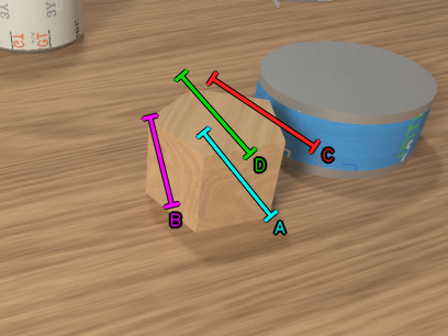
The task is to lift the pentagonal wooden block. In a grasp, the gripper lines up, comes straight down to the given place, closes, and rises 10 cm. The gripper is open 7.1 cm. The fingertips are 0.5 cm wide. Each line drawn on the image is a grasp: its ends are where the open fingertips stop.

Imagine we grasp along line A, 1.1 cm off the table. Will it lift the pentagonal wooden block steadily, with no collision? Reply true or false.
true
